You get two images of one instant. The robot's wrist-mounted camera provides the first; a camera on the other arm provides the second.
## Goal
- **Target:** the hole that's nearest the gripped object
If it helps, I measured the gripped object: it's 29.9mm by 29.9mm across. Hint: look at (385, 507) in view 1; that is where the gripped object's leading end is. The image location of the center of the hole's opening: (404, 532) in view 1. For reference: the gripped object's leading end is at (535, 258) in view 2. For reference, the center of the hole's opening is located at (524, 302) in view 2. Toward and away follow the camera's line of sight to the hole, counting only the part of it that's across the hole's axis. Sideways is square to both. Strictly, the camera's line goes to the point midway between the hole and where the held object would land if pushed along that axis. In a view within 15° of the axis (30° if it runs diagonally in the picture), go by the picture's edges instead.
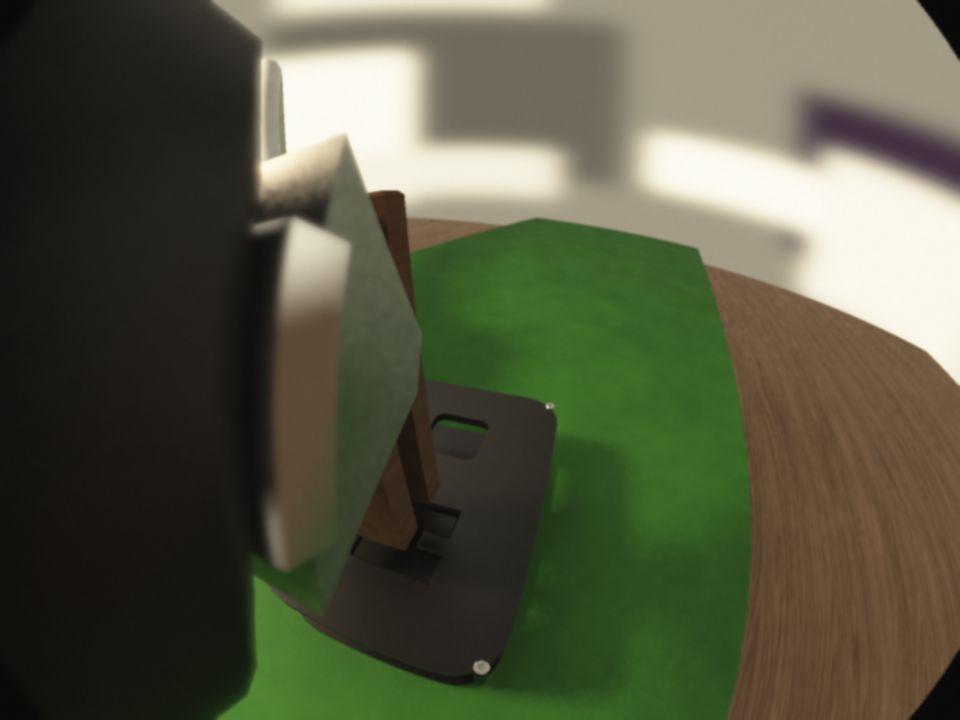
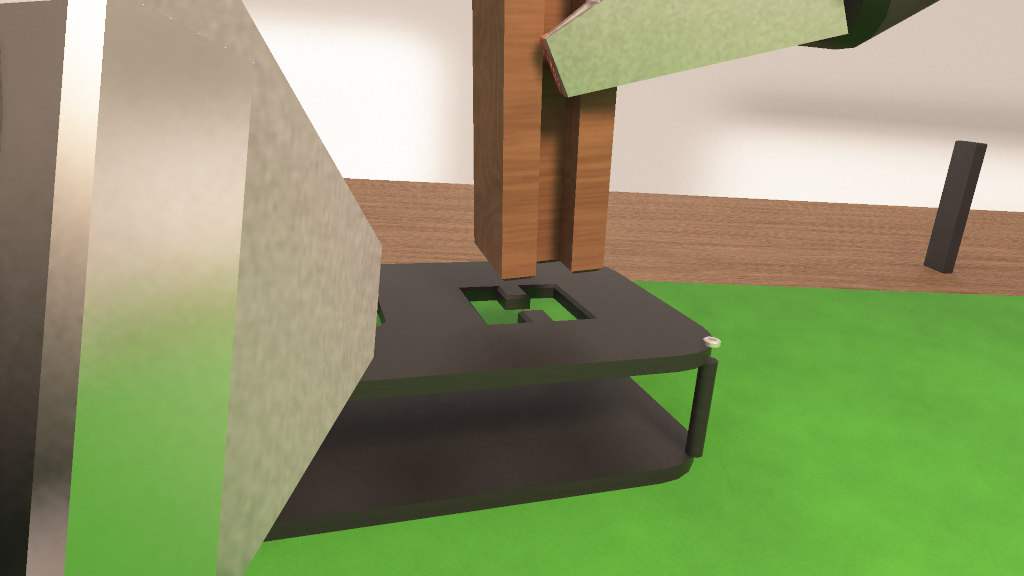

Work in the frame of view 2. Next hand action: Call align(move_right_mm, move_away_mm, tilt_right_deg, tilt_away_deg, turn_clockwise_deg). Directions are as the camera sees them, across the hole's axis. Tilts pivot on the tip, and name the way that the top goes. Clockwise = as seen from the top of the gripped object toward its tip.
align(-2.4, 4.2, 2, 6, 0)
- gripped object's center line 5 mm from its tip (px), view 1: (382, 498)
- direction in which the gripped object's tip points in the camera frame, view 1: [0.05, 0.91, 0.41]
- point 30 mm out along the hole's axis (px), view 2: (531, 206)
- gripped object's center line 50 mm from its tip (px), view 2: (541, 83)
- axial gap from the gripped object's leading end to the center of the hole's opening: 15.4 mm
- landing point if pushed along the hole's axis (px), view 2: (532, 307)
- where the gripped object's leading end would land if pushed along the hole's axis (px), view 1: (392, 530)
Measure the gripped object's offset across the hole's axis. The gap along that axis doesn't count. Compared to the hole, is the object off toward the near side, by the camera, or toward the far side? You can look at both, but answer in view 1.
Toward the far side, 2.3 mm.
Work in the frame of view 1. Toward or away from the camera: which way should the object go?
Toward the camera
